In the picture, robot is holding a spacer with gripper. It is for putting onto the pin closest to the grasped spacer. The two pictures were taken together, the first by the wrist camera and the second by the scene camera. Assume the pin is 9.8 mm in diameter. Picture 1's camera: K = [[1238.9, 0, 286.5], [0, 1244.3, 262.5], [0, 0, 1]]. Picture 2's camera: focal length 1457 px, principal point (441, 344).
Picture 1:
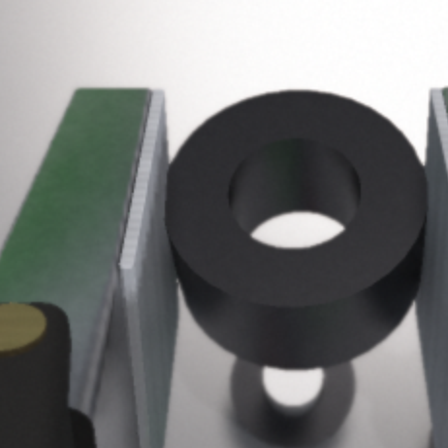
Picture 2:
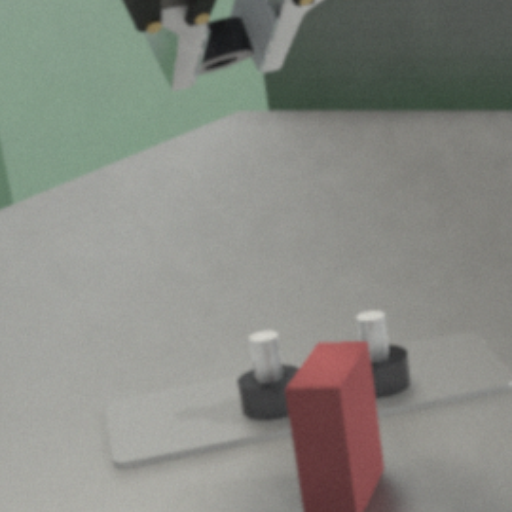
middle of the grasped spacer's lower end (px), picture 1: (299, 263)
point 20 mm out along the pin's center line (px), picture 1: (293, 362)
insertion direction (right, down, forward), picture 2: [0.10, 0.93, 0.36]
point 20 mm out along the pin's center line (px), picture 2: (254, 280)
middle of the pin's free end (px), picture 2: (263, 336)
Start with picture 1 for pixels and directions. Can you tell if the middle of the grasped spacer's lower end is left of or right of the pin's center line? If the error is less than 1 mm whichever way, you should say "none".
none
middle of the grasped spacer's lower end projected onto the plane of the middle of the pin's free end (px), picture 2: (263, 334)
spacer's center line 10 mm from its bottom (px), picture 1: (295, 200)
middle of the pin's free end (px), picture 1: (293, 375)
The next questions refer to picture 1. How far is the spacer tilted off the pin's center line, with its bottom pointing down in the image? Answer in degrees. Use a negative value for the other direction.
+21
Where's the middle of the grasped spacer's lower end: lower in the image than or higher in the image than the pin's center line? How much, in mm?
higher, 1.1 mm
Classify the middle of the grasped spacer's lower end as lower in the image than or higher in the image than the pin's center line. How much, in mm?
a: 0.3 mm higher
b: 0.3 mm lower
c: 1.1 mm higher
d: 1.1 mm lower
c
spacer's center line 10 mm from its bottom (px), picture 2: (210, 33)
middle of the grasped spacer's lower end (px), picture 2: (221, 63)
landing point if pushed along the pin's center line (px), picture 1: (295, 369)
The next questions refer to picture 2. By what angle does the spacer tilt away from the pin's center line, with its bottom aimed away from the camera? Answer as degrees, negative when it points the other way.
-19
